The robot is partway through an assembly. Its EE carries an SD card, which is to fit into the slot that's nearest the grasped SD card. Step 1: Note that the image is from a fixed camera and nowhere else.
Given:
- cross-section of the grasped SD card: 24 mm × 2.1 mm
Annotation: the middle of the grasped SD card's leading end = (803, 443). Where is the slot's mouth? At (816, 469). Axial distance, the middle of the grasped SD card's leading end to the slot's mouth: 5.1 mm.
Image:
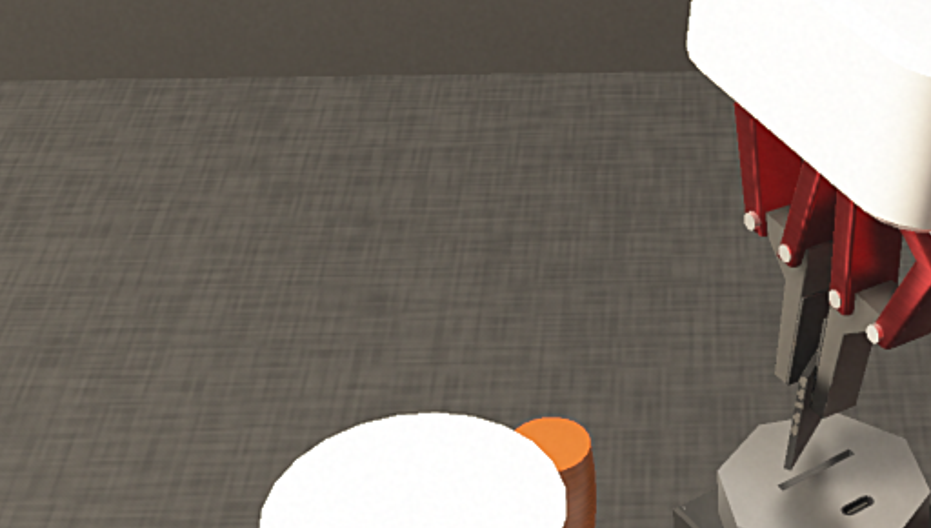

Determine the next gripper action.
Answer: Swing the SD card's upper end 7 deg left, pivoting on its lower end. Twist it 31 deg clockwise, as seen from its upper end. Shift the SD card 3.7 mm right and 4.8 mm to the near side. Then push it straight in.
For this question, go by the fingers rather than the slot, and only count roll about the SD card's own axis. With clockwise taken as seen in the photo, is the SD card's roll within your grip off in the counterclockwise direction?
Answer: Yes
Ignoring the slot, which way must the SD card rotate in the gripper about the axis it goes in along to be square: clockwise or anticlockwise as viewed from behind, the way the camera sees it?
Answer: clockwise
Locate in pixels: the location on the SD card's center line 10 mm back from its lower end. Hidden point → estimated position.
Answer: (808, 415)
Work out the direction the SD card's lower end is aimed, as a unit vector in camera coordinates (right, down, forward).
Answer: [-0.12, 0.78, 0.62]
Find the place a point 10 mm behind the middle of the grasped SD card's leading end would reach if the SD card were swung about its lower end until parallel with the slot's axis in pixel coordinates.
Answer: (803, 414)
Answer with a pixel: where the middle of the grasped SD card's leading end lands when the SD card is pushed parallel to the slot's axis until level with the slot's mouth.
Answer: (803, 457)
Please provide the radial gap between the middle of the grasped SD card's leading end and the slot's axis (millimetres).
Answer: 6.0
